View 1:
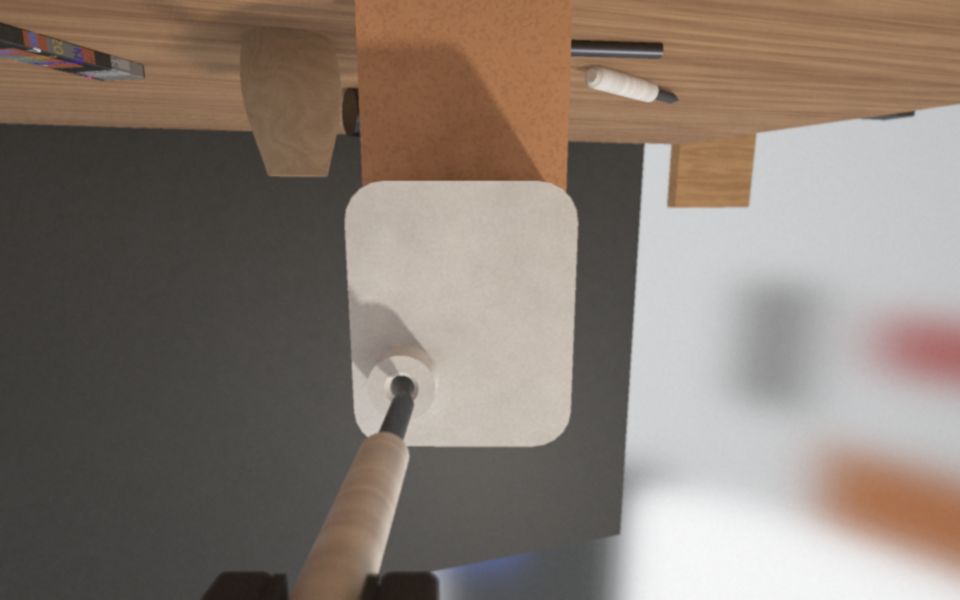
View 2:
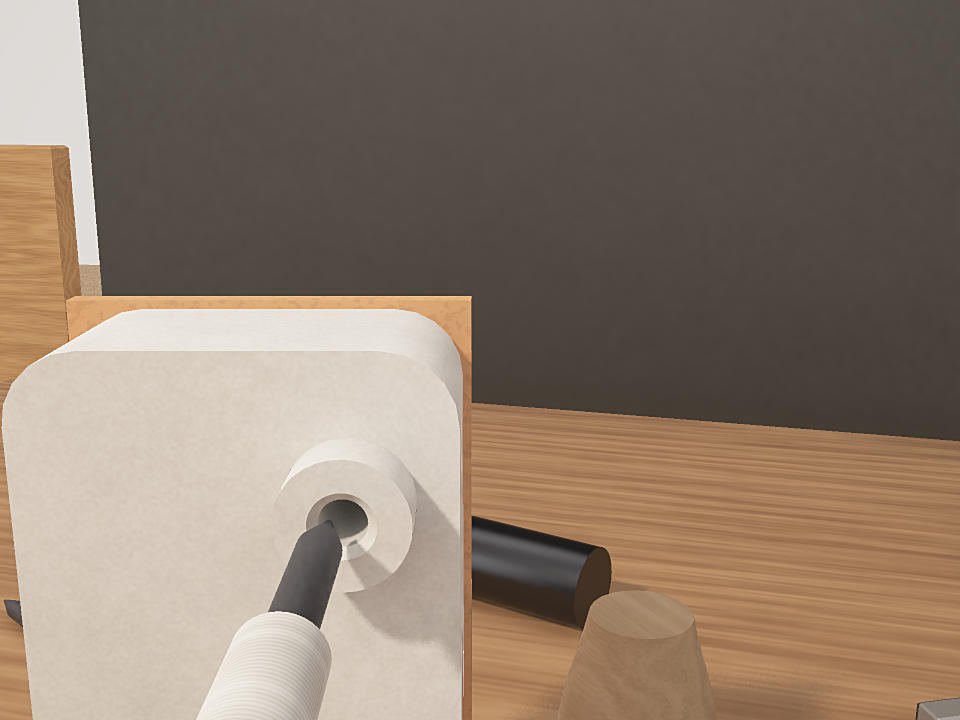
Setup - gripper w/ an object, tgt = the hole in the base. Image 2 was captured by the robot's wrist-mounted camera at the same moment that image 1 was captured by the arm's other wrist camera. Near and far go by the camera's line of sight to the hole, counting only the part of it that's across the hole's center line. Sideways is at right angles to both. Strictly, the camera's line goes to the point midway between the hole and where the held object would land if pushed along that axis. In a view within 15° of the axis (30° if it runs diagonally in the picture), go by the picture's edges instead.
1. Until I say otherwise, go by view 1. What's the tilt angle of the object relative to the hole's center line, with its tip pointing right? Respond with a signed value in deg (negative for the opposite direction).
0
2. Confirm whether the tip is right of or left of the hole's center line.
right
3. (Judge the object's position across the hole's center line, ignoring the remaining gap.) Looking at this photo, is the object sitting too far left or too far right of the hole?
It's sitting too far right.
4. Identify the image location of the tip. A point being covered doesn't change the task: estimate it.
(407, 391)
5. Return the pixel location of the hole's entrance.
(401, 388)
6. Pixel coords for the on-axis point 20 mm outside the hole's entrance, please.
(388, 421)
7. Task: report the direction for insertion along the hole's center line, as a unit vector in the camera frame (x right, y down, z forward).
[0.00, -0.20, 0.98]
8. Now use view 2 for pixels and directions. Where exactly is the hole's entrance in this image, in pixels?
(341, 527)
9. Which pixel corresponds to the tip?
(328, 522)
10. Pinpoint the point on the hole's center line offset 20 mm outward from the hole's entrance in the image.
(318, 598)
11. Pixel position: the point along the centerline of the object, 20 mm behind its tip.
(303, 593)
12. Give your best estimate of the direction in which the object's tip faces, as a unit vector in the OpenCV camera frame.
[0.00, -0.23, 0.97]
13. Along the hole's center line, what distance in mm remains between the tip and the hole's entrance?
0 mm
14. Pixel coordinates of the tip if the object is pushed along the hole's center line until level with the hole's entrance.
(328, 522)
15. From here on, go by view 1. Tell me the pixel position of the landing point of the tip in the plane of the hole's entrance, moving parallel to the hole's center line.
(407, 391)
